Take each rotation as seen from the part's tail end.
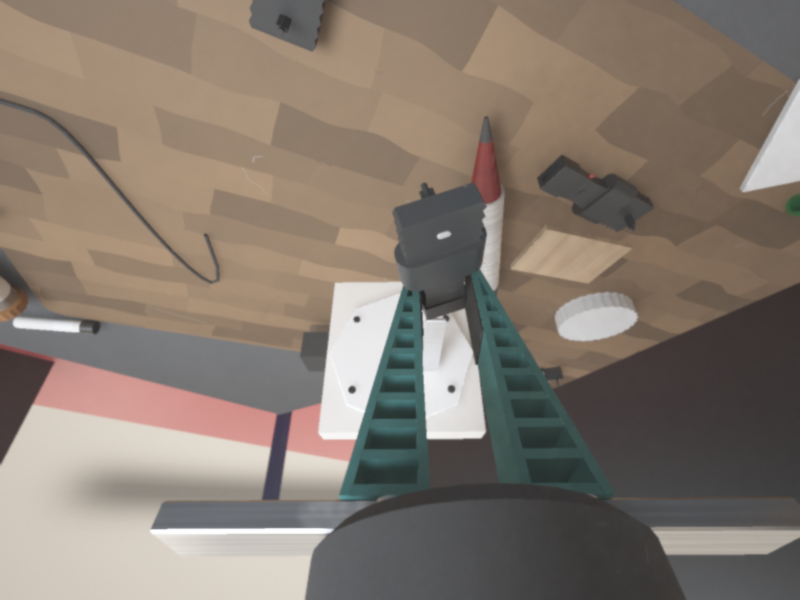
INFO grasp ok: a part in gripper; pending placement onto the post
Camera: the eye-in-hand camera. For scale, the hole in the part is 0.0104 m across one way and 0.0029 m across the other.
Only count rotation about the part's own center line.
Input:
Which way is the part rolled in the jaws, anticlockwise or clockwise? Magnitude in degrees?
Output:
16.6° anticlockwise
